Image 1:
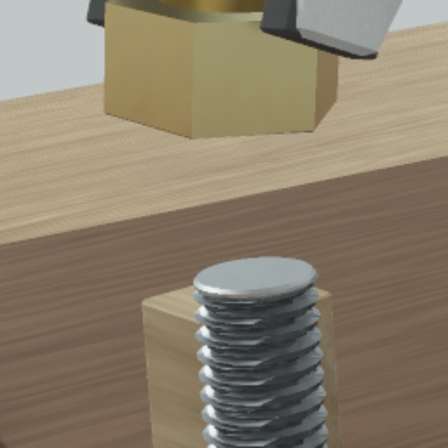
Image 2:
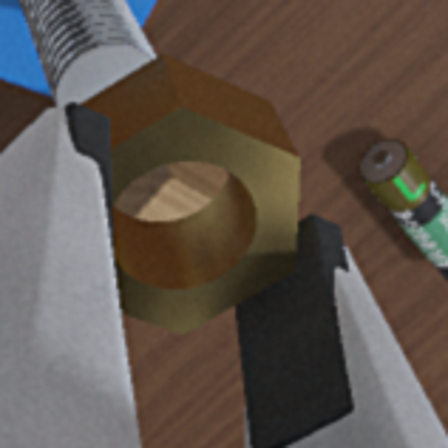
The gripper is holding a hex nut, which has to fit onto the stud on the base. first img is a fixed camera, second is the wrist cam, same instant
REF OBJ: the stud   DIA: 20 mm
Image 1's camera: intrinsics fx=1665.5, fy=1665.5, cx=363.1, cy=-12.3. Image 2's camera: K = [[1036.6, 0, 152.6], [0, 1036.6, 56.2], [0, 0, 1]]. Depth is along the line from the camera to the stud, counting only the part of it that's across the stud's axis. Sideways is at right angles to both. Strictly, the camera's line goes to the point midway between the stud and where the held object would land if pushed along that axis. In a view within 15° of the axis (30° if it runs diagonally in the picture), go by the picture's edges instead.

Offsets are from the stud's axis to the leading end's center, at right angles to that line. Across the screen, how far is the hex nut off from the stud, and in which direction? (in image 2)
3.1 mm to the right
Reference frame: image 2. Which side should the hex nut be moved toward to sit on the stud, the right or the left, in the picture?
left
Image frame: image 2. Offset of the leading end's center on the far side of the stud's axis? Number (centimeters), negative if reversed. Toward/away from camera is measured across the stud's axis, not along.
-0.19
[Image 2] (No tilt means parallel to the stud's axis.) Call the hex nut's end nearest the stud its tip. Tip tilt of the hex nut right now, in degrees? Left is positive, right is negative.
-5°
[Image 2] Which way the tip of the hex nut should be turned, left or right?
It should be turned to the left.
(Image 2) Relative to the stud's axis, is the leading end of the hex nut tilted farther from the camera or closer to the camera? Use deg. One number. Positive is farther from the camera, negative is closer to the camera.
+6
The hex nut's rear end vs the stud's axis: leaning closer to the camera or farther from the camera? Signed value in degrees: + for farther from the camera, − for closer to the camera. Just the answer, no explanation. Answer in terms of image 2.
-6
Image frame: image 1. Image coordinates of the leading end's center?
(223, 107)
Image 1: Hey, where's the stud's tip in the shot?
(254, 273)
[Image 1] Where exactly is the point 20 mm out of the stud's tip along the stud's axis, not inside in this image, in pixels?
(245, 147)
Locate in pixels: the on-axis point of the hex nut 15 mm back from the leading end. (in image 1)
(225, 11)
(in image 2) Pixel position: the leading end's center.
(164, 163)
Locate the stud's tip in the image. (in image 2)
(111, 94)
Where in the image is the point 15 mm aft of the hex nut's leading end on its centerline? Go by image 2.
(180, 219)
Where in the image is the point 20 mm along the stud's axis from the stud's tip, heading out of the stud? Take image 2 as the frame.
(139, 157)
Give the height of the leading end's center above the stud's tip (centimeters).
2.68 cm
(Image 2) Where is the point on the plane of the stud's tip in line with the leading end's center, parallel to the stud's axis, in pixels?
(123, 78)
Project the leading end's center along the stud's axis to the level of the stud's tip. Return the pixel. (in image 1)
(235, 278)
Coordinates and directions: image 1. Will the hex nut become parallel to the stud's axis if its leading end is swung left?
no
